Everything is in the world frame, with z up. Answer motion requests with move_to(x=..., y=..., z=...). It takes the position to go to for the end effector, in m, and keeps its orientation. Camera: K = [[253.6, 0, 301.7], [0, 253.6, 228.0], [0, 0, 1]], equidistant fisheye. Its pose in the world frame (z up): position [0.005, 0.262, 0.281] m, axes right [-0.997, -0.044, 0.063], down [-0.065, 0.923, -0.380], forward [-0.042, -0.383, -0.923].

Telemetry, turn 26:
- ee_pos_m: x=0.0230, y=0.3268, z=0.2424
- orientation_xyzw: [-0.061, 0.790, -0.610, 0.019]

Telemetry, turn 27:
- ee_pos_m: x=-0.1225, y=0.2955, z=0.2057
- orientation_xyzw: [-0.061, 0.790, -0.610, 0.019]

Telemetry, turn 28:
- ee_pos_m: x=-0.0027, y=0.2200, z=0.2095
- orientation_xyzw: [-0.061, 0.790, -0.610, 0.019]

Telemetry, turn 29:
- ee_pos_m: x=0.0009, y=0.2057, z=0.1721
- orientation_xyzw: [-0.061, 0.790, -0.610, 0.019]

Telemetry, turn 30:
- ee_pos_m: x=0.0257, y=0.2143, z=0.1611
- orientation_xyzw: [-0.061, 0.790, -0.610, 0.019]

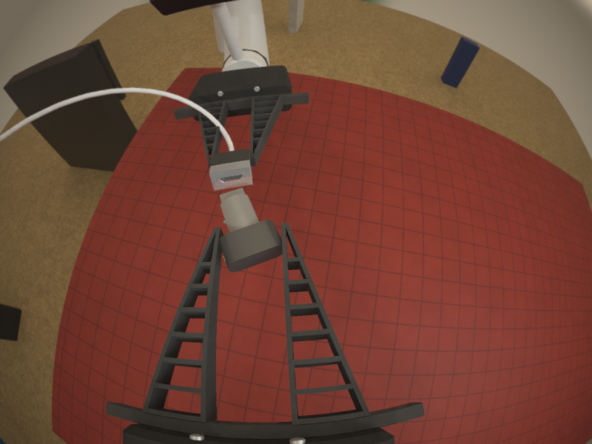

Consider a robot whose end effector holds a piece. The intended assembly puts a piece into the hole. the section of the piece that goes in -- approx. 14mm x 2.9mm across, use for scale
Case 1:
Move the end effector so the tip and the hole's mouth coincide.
move_to(x=0.0273, y=0.2051, z=0.1616)
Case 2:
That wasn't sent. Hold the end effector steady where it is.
move_to(x=0.0257, y=0.2143, z=0.1611)
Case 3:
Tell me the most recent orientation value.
[-0.061, 0.790, -0.610, 0.019]
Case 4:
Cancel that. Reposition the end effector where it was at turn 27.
move_to(x=-0.1225, y=0.2955, z=0.2057)
